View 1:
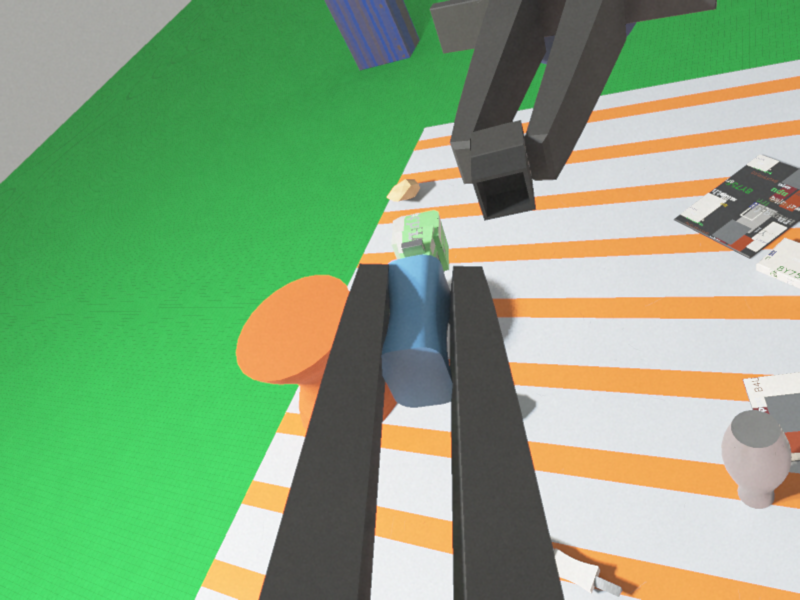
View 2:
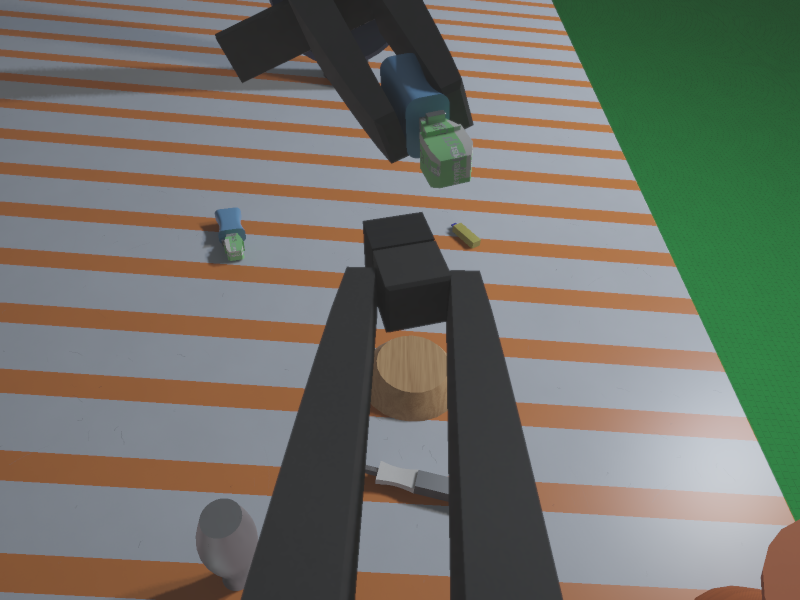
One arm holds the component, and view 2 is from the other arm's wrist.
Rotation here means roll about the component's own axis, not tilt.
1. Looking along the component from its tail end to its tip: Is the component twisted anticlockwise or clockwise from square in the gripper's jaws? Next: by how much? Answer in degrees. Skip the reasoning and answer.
16° anticlockwise

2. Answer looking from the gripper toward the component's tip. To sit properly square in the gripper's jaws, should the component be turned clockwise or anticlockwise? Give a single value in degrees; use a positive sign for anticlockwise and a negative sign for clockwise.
-16

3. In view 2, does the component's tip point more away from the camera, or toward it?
toward

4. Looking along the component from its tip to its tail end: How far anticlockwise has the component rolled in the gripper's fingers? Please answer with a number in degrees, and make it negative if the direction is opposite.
-16
